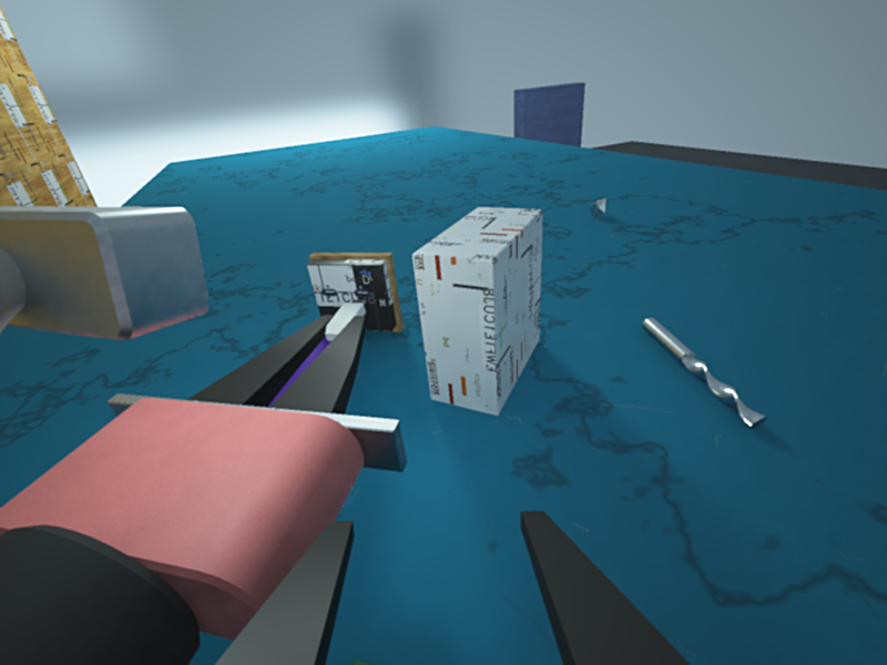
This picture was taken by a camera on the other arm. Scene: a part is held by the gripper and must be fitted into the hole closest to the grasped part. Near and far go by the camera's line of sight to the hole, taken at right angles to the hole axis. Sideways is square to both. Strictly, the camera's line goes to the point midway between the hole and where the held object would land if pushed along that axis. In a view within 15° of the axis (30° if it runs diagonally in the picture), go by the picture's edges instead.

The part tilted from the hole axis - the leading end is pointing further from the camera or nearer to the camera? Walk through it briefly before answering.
If it were straight, the part would be seen about 37° from end-on
It's seen about 40° from end-on
Its rear end leans 40 - 37 = 3° further from the camera, so its leading end points nearer to the camera
Answer: nearer
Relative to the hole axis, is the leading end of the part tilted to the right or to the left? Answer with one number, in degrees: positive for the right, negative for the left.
-4
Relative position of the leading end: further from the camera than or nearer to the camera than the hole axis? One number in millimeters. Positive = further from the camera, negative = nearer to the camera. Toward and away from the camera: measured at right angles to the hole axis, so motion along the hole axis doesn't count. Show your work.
Leading end at [359, 301], hole at [362, 293]
Gap along the axis ≈ 13.1 mm
Pushed straight in, it lands at [368, 291]
Its miss has a component of 5.2 px nearer to the camera
Scale that way ≈ 1.31 px/mm
Offset = 5.2 / 1.31 = 4.0 mm
Answer: -4.0
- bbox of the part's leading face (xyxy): [353, 299, 366, 303]
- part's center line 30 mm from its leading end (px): [338, 330]
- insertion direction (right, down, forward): [0.24, -0.51, 0.83]
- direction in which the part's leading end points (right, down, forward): [0.23, -0.58, 0.78]
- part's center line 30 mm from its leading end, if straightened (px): [337, 326]
